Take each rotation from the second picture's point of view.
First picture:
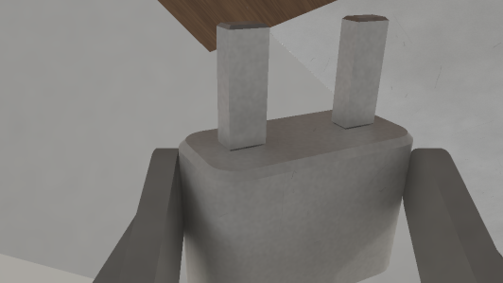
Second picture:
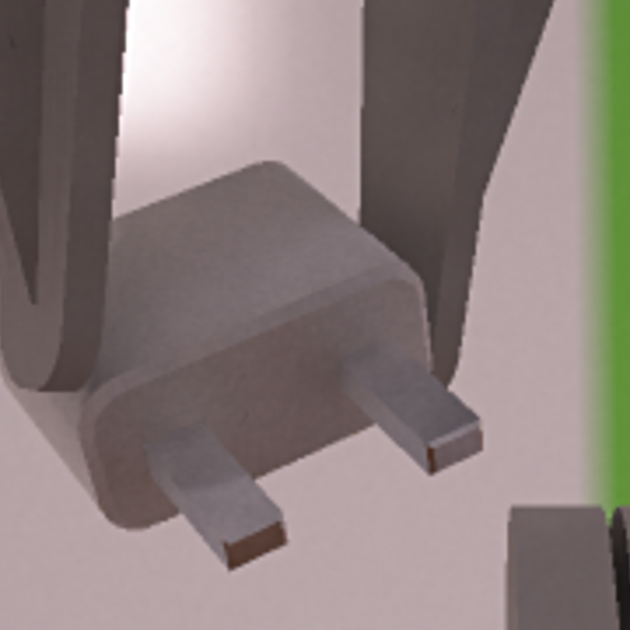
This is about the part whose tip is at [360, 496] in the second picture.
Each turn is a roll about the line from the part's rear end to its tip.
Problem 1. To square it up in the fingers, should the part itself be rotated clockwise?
Yes
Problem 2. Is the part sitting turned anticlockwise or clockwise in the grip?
Anticlockwise
